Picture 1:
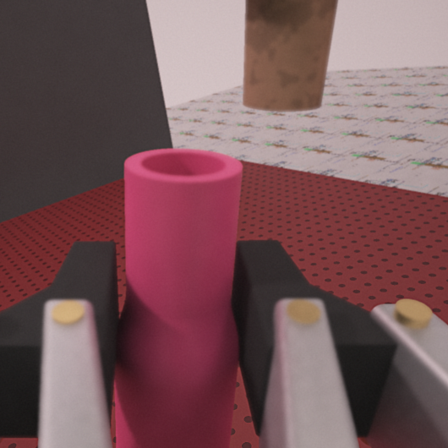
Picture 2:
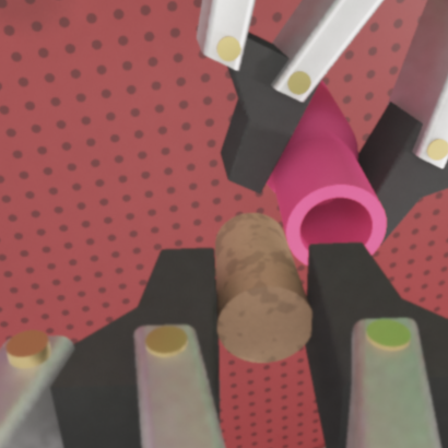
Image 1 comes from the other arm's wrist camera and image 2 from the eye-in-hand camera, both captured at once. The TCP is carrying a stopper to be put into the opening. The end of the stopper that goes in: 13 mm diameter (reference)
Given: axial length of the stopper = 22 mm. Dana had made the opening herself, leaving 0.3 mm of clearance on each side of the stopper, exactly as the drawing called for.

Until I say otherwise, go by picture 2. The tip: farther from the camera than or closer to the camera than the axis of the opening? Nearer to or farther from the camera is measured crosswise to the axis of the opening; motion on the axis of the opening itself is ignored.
closer

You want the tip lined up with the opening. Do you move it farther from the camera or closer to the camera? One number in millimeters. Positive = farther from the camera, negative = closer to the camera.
+7

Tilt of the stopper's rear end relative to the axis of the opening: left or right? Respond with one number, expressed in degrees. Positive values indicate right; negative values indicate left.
+1
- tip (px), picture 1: (281, 104)
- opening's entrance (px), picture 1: (183, 163)
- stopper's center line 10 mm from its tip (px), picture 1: (287, 38)
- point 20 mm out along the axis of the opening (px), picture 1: (188, 27)
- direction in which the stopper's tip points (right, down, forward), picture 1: [0.02, 0.91, 0.41]
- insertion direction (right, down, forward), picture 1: [-0.01, 0.92, 0.40]
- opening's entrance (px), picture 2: (336, 229)
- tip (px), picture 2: (250, 243)
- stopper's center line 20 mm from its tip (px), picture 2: (263, 315)
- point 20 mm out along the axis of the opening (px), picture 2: (360, 292)
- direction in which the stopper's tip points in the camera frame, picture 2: [-0.02, -0.49, 0.87]
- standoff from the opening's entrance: 8 mm
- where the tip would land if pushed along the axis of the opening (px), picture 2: (247, 220)
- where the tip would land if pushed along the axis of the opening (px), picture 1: (275, 155)

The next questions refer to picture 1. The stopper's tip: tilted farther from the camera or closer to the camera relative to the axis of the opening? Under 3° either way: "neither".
neither
